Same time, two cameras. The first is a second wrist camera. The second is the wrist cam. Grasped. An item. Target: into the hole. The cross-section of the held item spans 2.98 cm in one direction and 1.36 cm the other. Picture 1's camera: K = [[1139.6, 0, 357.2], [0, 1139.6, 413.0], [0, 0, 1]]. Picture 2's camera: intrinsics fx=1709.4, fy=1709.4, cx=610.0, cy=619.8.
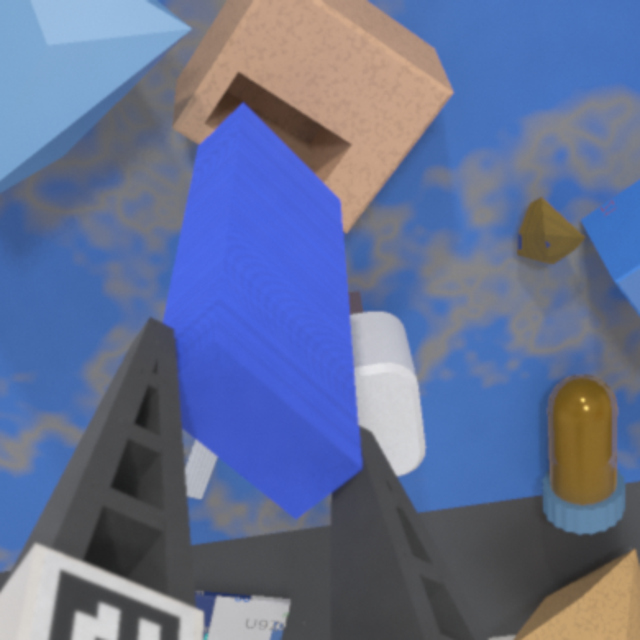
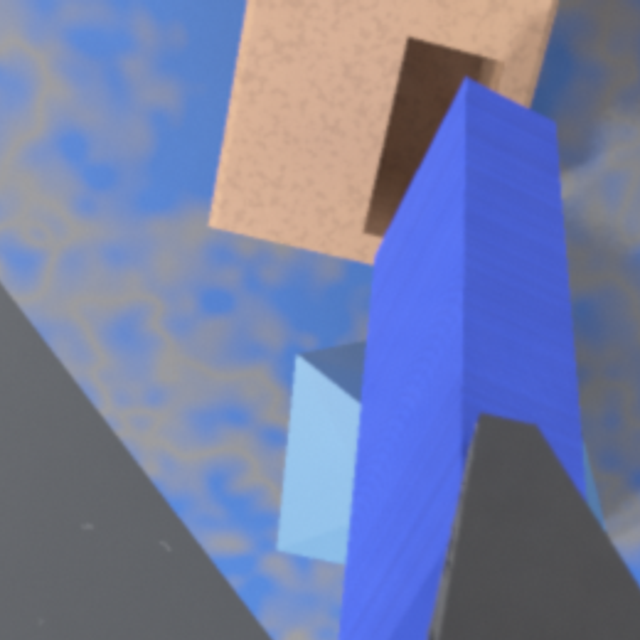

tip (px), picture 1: (270, 173)
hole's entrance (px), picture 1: (279, 134)
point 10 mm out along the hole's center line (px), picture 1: (281, 152)
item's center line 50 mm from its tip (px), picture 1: (265, 278)
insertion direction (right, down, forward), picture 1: [-0.09, -0.59, 0.80]
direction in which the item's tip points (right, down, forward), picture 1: [-0.04, -0.55, 0.83]
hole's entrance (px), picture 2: (431, 149)
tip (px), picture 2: (463, 190)
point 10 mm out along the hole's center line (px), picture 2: (432, 176)
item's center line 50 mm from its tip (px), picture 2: (460, 381)
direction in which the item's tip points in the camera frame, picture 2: [-0.06, -0.64, 0.76]
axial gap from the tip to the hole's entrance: 0.0126 m
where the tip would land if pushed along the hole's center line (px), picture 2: (461, 156)
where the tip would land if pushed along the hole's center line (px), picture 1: (268, 149)
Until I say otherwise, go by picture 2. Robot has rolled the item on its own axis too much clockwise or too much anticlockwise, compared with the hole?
clockwise
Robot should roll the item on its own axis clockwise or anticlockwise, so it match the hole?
anticlockwise
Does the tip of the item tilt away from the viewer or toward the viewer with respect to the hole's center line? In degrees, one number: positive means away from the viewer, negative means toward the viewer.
-4
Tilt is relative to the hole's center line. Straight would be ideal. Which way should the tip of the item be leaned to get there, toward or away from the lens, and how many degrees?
Away from the lens, 4°
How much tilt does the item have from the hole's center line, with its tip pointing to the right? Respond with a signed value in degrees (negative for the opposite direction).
2
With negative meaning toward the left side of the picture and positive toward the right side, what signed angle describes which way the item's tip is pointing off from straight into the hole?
+2°
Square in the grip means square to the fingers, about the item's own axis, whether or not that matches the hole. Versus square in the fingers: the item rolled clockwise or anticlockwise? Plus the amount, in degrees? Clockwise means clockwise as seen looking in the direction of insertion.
clockwise, 12°
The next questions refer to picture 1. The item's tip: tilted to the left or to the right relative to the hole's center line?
right
